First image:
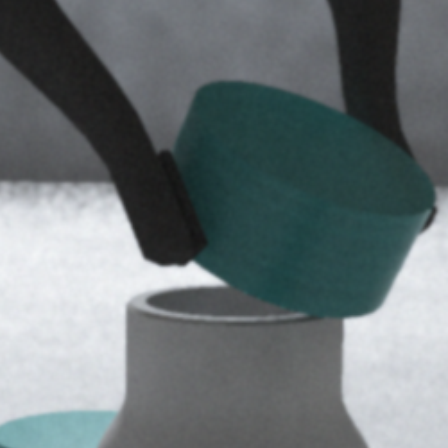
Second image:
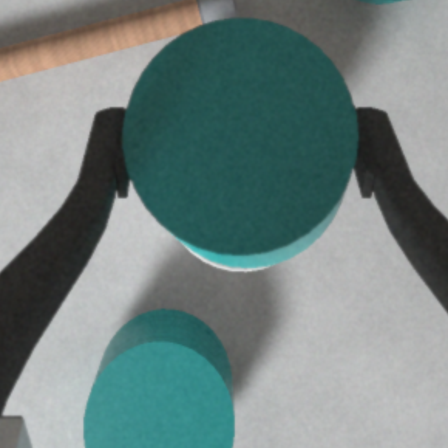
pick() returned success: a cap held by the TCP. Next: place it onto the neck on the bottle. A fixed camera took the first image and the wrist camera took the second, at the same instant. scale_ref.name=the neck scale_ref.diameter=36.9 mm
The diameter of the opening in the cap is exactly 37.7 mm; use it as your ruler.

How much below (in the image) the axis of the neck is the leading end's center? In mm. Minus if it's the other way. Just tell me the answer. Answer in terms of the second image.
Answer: -9
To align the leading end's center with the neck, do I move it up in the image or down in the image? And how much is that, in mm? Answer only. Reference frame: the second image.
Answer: 9 mm down
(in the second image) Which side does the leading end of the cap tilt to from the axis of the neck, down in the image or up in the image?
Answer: Down
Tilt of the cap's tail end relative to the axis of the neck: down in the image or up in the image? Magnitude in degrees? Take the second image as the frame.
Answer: 25.9° up
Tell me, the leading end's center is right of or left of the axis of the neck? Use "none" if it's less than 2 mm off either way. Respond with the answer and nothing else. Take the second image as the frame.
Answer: none
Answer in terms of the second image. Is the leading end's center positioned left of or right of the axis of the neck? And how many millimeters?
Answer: 0 mm
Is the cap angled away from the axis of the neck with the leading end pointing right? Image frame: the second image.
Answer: Yes
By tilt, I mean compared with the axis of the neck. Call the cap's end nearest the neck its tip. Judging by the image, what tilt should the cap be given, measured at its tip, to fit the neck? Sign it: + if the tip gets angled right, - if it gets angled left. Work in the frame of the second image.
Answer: -7.0°
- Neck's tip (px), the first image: (234, 301)
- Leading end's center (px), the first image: (268, 247)
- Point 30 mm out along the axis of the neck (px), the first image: (237, 121)
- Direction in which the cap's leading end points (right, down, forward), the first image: [-0.35, 0.79, 0.50]
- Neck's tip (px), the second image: (242, 183)
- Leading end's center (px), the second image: (245, 151)
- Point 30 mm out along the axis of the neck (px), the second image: (252, 229)
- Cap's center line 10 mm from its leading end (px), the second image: (241, 137)
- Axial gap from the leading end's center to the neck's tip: 10 mm
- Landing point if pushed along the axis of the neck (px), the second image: (242, 142)
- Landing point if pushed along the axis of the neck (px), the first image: (267, 308)
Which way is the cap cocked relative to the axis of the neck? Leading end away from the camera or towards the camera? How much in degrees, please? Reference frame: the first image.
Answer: 16.1° away
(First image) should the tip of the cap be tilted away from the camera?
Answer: no
